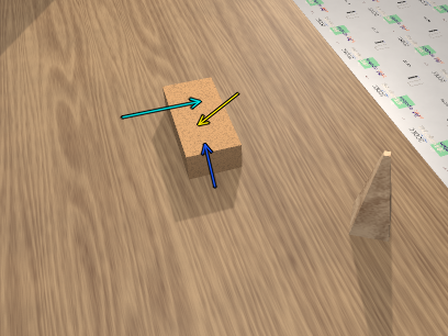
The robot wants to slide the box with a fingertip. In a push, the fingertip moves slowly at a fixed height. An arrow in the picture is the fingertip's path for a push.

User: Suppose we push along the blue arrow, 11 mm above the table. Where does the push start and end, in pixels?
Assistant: From [214, 186] to [204, 144]

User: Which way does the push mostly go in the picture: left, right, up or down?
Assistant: up

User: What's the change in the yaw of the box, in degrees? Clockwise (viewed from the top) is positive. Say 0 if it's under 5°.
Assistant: 0
